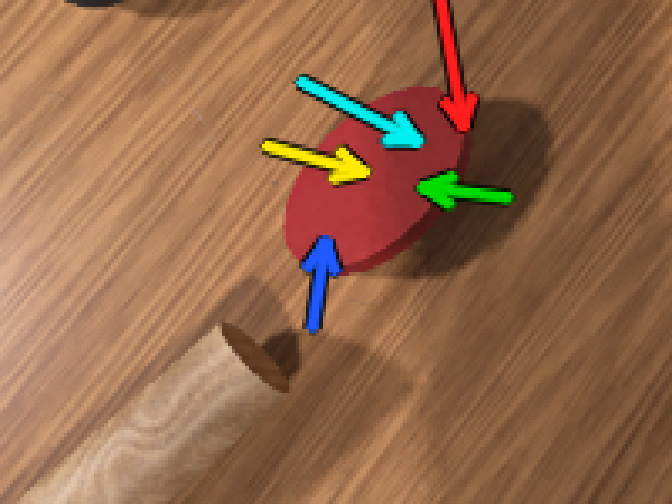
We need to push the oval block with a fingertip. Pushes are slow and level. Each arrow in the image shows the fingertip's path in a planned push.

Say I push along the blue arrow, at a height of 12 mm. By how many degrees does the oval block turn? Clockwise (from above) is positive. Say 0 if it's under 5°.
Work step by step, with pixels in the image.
The push goes from (312, 327) to (325, 242).
In the image, it goes mostly up.
The center of mass is at (381, 181). Projected to the push's height, it's at (378, 178).
The push's line passes left of the center of mass.
Pushing up, left of the center of mass, turns it clockwise.
Answer: 12
